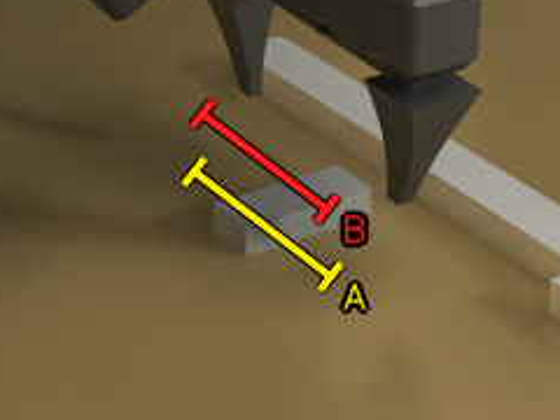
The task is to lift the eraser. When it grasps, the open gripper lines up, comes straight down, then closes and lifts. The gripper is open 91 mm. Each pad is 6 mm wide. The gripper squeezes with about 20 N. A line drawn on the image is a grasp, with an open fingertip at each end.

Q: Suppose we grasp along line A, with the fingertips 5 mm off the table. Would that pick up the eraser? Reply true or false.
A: true
